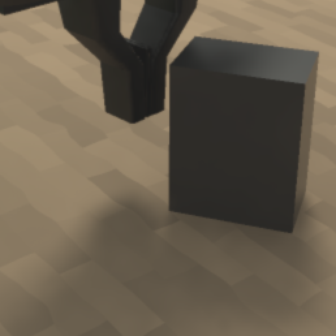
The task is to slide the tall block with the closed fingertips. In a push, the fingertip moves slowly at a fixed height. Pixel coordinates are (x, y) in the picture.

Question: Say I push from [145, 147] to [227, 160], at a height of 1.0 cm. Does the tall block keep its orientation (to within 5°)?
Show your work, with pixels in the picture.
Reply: In the picture, it goes mostly right.
The center of mass is at [242, 132]. Projected to the push's height, it's at [240, 181].
The push's line passes above the center of mass.
Pushing right, above the center of mass, turns it clockwise.
Answer: No
